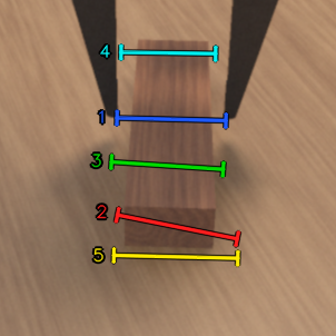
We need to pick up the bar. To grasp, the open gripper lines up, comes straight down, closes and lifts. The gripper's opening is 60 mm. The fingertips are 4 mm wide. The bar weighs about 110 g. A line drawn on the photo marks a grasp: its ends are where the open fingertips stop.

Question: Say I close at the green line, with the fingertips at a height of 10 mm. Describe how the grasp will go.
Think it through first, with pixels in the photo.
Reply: Open fingertips: (111, 161) and (223, 169)
Way in: clear.
The fingers overlap it by 15 mm from their tips.
Width at the pads: 43 mm
Once gripped, the pads press on it head-on.
Weight: about 110 g
Center of mass: (171, 131), 28 mm horizontally from the middle of where it's gripped
The pads can hold that.
Answer: It's held firmly, and lifts cleanly.
